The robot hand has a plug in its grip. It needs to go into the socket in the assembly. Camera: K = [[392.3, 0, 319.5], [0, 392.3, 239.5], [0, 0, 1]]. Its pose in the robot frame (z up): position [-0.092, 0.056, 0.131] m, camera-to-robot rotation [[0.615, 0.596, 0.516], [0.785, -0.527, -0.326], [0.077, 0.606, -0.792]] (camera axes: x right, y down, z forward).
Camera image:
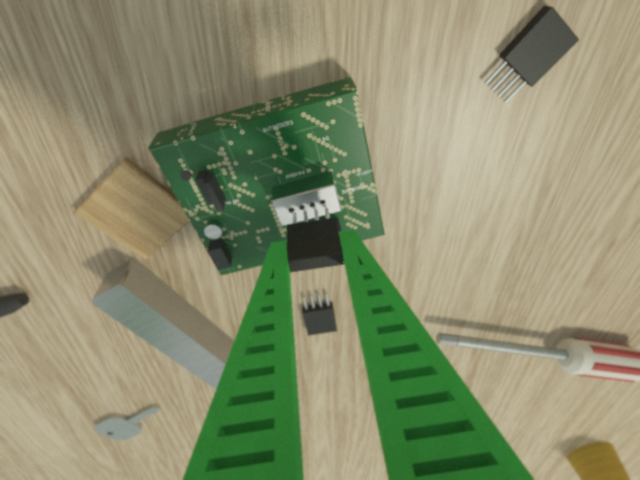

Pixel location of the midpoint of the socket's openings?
[307, 206]
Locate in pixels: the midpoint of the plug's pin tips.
[310, 211]
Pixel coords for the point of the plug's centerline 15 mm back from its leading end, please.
[313, 239]
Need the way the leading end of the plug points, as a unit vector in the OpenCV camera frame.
[-0.08, -0.61, 0.79]
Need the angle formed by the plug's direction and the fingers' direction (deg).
3
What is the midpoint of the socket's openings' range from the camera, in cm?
12.8 cm
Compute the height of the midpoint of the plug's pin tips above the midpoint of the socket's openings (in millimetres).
1.2
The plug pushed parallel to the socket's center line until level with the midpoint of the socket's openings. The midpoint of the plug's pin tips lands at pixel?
[310, 209]
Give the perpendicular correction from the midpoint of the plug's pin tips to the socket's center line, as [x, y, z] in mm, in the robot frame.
[-1.6, -0.1, 0.0]
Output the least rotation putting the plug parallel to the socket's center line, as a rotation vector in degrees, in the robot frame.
[0, 0, 0]
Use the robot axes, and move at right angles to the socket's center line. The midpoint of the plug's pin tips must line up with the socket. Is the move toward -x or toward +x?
-x
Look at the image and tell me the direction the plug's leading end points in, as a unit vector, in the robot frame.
[0.00, 0.00, -1.00]
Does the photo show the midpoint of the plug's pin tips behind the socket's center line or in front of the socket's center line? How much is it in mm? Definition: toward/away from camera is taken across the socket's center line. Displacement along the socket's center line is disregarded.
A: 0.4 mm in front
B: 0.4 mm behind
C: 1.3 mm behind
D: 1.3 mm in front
C
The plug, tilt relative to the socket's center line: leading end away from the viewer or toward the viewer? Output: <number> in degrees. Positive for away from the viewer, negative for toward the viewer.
0
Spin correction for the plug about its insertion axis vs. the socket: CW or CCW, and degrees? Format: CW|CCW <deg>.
CCW 7
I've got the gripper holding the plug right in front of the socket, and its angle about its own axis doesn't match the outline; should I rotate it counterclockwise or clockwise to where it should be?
Rotate it 7° counterclockwise.
